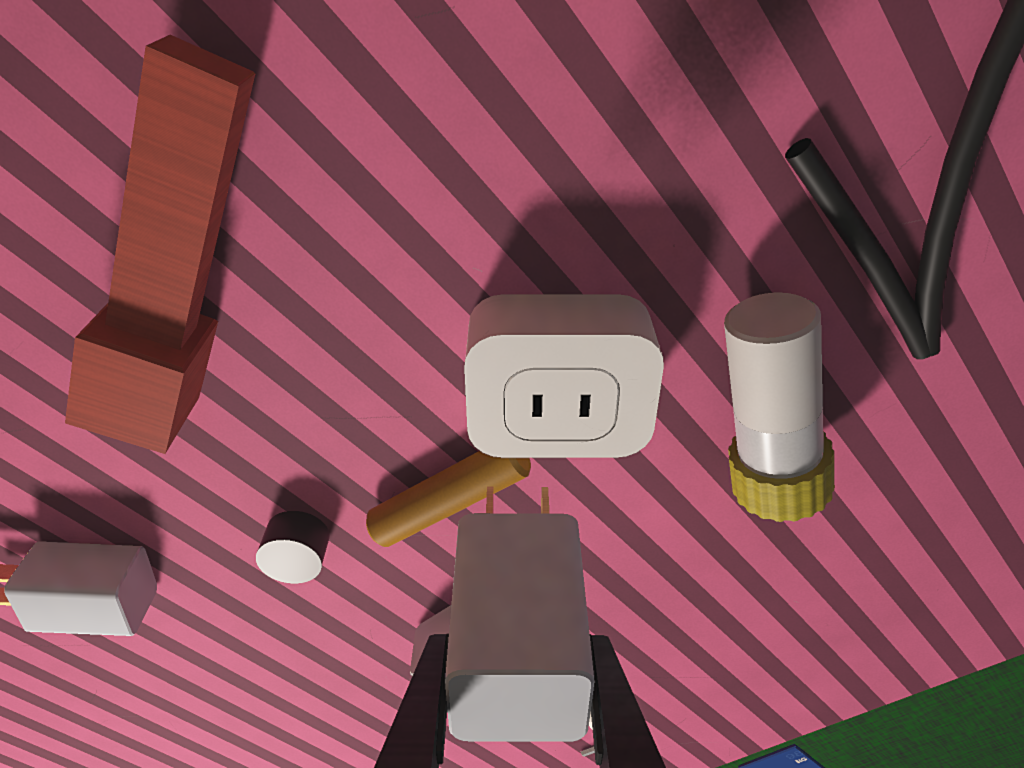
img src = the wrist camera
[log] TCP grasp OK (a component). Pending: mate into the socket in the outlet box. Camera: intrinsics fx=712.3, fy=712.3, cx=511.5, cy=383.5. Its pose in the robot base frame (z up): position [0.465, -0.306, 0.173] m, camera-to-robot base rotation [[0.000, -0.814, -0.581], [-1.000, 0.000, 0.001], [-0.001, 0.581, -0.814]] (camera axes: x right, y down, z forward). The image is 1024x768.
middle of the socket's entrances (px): [561, 405]
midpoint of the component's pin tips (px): [517, 495]
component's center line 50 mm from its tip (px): [519, 694]
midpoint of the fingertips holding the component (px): [518, 639]
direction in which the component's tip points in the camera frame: [0.00, -0.58, 0.81]
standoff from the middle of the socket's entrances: 30 mm
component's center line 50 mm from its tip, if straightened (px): [518, 694]
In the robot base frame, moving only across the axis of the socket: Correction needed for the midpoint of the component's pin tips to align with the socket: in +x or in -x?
+x
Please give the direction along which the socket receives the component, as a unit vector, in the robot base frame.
[0.00, 0.00, -1.00]
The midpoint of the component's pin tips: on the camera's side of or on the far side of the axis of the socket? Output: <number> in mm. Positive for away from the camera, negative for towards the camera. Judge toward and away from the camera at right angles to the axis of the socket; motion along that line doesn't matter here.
3
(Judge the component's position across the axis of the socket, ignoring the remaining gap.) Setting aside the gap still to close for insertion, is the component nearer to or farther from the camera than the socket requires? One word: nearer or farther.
farther
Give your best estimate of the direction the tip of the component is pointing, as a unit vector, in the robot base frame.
[0.00, 0.00, -1.00]
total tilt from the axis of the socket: 0.1 degrees
